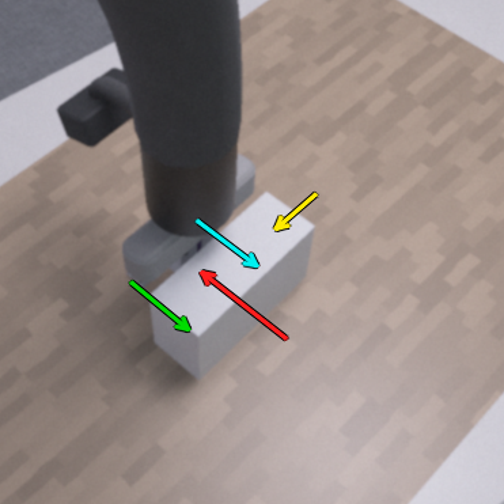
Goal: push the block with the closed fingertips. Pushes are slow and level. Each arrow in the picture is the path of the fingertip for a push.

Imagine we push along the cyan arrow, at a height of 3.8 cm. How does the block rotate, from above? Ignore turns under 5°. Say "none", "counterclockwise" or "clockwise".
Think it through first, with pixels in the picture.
The push goes from (197, 221) to (256, 265).
In the picture, it goes mostly right.
The center of mass is at (233, 285). Projected to the push's height, it's at (233, 280).
The push's line passes above the center of mass.
Pushing right, above the center of mass, turns it clockwise.
Answer: clockwise
